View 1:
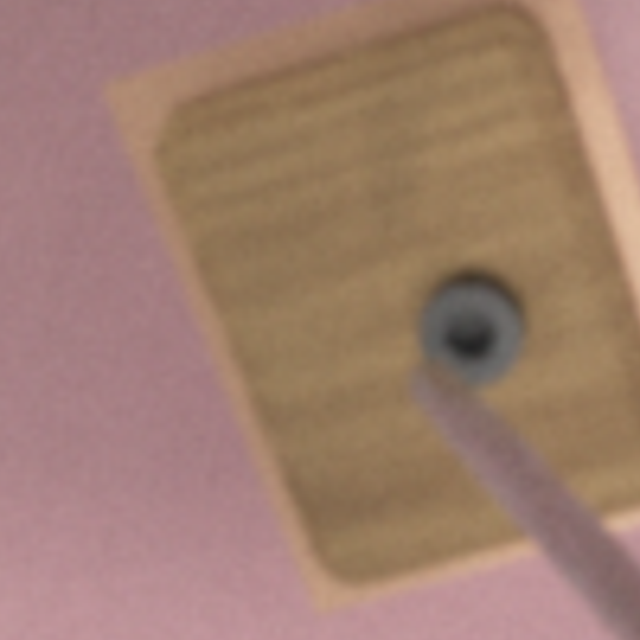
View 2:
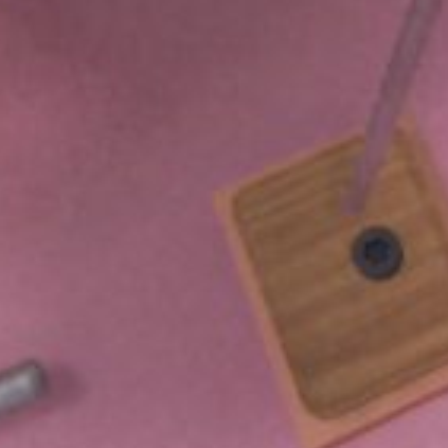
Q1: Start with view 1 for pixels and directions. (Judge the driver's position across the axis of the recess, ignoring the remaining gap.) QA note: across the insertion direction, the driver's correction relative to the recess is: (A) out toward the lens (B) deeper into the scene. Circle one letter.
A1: B
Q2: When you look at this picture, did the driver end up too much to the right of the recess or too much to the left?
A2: left
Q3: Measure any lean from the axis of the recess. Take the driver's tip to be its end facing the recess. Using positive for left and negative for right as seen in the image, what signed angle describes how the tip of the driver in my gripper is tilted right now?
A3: 13°
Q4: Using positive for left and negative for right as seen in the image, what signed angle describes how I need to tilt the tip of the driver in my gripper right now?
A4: -13°
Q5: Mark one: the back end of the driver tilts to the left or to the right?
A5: right
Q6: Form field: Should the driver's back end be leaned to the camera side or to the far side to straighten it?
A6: The back end should be leaned 12° to the far side.
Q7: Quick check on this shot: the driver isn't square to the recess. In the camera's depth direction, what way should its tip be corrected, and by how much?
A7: Toward the camera, 12°
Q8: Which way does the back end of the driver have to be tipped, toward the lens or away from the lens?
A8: Away from the lens
